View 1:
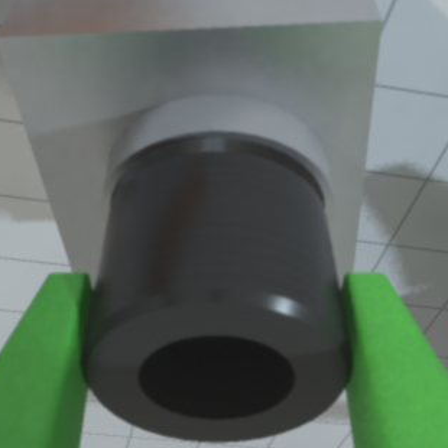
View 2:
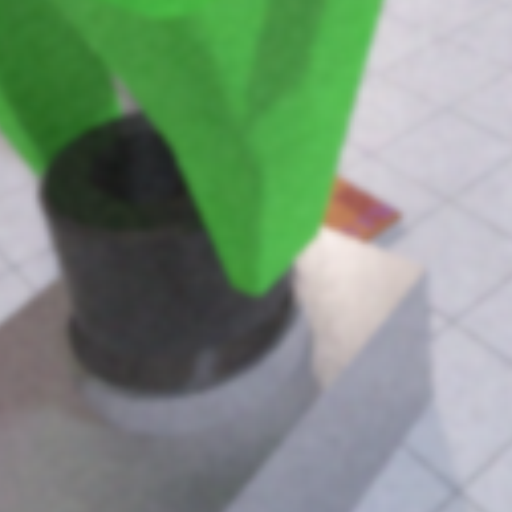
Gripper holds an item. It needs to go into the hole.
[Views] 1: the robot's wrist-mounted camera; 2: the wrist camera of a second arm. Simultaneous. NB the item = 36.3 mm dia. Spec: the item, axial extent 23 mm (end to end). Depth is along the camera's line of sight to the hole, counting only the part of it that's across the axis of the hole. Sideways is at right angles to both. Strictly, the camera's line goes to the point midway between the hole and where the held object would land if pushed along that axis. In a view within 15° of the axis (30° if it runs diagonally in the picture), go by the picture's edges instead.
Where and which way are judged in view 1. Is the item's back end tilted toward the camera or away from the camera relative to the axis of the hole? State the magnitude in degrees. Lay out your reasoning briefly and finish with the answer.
Leading end at (217, 231)
20 mm back along its center line: (216, 357)
If it were straight, that would be at (217, 361)
The difference has a component of 3.8 px toward the camera
At about 3.66 px/mm, that's 3.8 / 3.66 = 1.0 mm
Its back end leans asin(1.0 / 20) = 3° that way, so its leading end points away from the camera
Final answer: Toward, 3°

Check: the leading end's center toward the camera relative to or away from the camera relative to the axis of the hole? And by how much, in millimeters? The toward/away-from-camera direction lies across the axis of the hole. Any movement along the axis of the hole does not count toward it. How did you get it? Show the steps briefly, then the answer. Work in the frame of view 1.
View 1: leading end at (217, 231), hole at (217, 213)
View 2: leading end at (184, 276), hole at (182, 303)
Let g be the gap along the axis, d the offset away from view 1's camera, and s the offset to the right in view 1
s ≈ 0.0 mm
In view 1 it looks 2.8 mm out along the axis: 0.81 g + 0.59 d = 2.8
In view 2 it looks 4.1 mm out along the axis: 0.73 g - 0.38 d - 0.56 s = 4.1
Solving: g = 4.7 mm, d = -1.7 mm
Final answer: Toward, 1.7 mm
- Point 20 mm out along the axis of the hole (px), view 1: (217, 332)
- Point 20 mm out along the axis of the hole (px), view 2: (156, 211)
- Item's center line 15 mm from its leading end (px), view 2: (168, 203)
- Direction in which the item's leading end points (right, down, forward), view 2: [0.03, 0.83, 0.56]
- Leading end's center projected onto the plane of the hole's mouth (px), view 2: (189, 297)
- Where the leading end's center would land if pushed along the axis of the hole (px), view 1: (217, 206)
